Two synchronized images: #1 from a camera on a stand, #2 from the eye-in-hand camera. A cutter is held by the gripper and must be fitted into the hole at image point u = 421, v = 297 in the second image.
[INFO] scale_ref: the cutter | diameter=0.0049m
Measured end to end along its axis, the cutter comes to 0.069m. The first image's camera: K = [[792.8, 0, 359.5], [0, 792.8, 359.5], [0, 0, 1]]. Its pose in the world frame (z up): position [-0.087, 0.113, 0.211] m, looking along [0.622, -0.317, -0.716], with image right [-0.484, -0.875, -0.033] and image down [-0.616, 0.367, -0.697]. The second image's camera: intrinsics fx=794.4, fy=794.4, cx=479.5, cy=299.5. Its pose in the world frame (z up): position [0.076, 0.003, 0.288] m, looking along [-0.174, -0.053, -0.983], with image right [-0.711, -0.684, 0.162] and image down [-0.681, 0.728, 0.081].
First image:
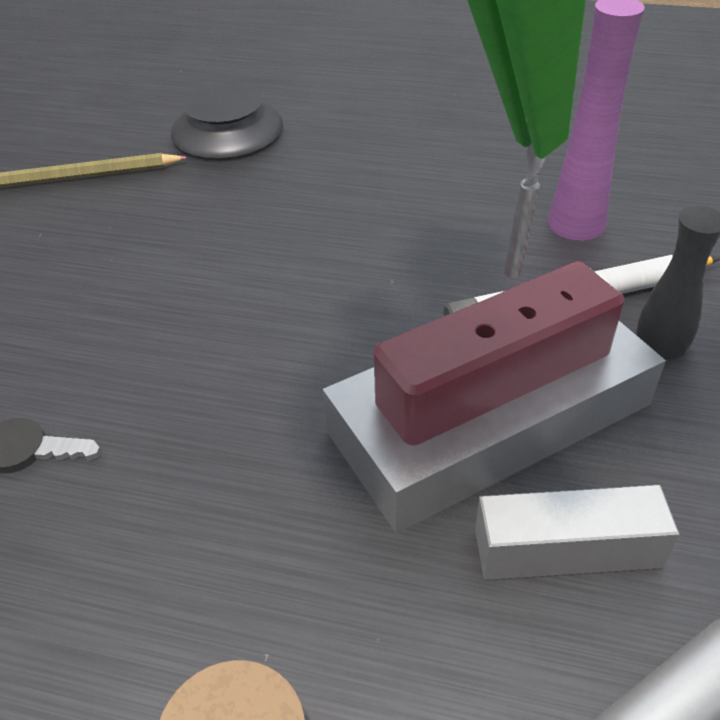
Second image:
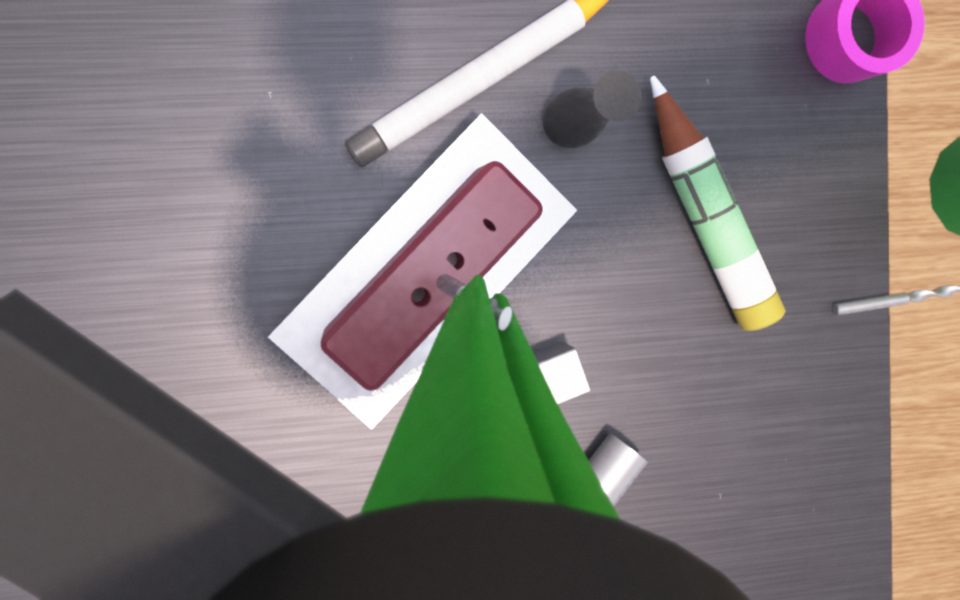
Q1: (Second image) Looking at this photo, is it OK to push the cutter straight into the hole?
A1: Not yet. Swing the cutter's tail end 3° left and 2° up in the image, pivoting on its leading end. Move the cutter 5.0 mm left and 5.6 mm down in the image. Then slide it straight in.
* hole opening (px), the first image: (485, 330)
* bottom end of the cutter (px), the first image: (511, 273)
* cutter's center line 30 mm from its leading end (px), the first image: (529, 186)
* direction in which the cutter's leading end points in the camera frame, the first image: [-0.01, 0.66, 0.76]
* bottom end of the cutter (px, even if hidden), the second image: (444, 282)
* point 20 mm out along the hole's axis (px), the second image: (427, 302)
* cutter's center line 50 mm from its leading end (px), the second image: (483, 305)
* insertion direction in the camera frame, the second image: [-0.16, -0.08, 0.98]
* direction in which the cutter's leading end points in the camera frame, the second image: [-0.22, -0.12, 0.97]
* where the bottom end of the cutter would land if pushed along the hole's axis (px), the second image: (437, 279)
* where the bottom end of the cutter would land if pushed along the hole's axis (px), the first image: (505, 321)
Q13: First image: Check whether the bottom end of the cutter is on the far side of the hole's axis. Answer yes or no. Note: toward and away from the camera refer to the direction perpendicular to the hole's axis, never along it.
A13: yes
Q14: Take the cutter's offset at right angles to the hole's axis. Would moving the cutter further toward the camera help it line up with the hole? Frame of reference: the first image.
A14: Yes
